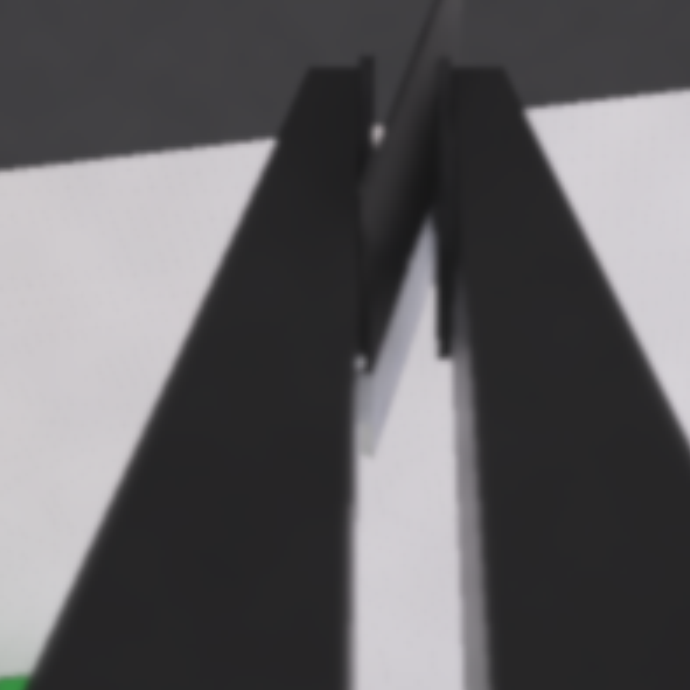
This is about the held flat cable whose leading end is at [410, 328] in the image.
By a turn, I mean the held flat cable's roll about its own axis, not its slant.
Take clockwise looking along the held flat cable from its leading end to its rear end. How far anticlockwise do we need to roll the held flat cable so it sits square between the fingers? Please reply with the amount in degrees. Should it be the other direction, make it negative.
-15.8
